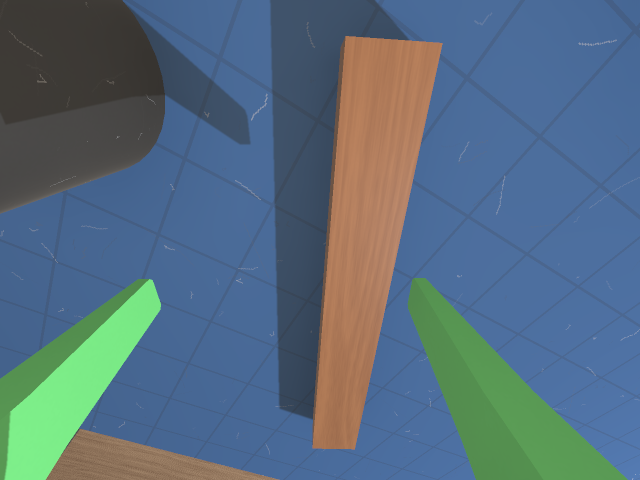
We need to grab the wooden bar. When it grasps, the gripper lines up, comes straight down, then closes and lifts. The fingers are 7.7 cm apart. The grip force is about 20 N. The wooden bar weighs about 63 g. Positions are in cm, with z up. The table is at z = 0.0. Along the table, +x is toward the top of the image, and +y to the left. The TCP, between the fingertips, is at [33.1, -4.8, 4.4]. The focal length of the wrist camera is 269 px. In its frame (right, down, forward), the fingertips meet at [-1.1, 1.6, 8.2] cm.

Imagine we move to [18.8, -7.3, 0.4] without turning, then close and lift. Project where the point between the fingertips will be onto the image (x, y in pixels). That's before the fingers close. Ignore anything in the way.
[338, 422]

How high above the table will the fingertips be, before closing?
0.4 cm

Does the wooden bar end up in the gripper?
Yes

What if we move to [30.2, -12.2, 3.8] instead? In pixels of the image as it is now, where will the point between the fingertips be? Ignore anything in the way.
[483, 341]

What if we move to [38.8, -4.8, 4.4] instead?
[267, 77]

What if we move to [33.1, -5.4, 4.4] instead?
[304, 291]

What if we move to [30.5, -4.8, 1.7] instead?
[294, 300]

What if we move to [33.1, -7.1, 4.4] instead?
[358, 291]
